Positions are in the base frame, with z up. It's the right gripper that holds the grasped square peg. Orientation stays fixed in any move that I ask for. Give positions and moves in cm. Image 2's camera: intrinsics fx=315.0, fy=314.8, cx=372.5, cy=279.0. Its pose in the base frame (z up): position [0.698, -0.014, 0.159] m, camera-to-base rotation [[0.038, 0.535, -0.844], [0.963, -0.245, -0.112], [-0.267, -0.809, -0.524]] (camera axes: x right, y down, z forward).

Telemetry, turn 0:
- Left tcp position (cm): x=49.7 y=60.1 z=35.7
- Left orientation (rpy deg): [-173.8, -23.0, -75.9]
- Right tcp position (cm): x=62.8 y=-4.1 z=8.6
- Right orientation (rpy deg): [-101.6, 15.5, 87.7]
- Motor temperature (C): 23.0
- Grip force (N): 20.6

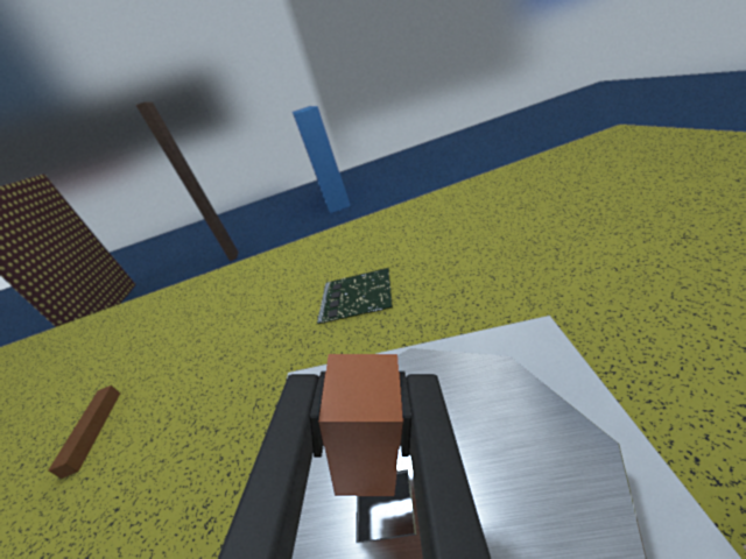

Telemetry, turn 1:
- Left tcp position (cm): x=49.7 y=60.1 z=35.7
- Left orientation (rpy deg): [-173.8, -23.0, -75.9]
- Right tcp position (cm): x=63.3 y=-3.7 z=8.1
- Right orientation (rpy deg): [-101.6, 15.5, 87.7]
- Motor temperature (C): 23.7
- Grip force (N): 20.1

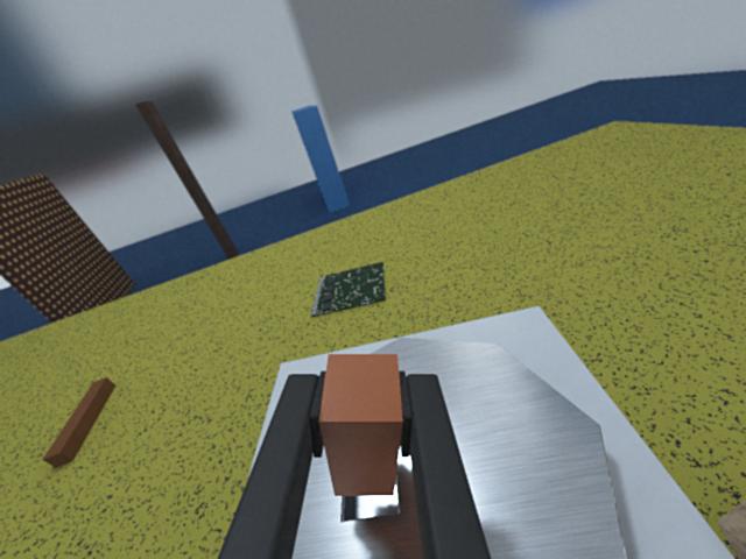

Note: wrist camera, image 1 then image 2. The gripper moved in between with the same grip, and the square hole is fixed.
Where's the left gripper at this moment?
x=49.7 y=60.1 z=35.7

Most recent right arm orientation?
[-101.6, 15.5, 87.7]

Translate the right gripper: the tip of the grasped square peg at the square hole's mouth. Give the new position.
x=63.4 y=-3.9 z=6.7

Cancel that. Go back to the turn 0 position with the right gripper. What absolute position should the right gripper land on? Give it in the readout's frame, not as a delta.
x=62.8 y=-4.1 z=8.6
